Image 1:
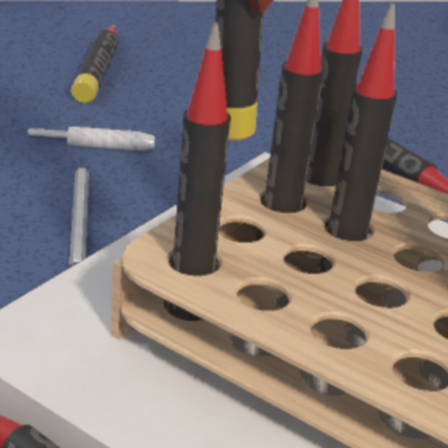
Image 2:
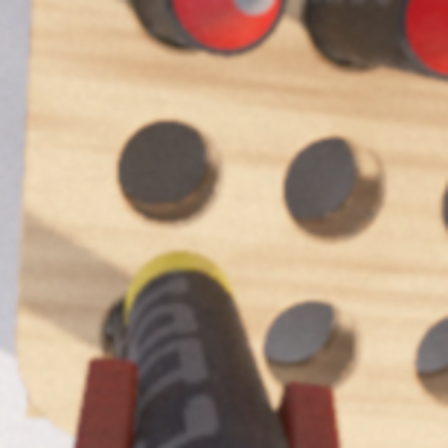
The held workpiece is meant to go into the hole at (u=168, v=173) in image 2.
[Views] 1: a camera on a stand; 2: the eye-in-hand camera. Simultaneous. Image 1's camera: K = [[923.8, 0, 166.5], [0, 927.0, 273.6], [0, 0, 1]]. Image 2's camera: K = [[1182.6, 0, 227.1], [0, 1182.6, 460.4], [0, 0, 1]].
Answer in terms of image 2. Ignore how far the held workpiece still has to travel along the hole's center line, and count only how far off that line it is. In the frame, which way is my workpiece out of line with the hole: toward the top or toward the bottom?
bottom
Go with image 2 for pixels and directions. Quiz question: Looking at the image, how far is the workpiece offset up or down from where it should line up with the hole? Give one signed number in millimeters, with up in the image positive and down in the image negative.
-9 mm
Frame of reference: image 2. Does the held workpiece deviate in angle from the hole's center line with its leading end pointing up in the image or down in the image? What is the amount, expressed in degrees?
1.3 degrees up
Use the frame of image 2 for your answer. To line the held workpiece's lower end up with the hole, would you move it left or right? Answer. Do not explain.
Right
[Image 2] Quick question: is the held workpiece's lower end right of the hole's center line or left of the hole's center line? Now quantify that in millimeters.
2 mm left
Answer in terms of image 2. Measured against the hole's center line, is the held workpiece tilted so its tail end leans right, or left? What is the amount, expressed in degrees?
2.3 degrees left
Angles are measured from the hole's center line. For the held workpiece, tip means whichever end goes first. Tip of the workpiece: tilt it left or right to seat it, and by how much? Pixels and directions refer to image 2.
Left by 2.3°
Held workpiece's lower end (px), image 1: (232, 132)
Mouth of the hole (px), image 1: (241, 228)
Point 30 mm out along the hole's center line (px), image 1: (252, 136)
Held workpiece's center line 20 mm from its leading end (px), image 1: (236, 60)
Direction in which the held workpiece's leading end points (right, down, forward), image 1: [-0.01, 0.83, 0.56]
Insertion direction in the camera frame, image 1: [-0.06, 0.82, 0.56]
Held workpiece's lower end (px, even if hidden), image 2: (180, 300)
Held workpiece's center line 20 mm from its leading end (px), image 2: (190, 354)
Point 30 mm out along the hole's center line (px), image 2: (189, 209)
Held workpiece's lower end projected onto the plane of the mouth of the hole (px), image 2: (158, 242)
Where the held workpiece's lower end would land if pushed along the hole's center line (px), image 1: (221, 240)
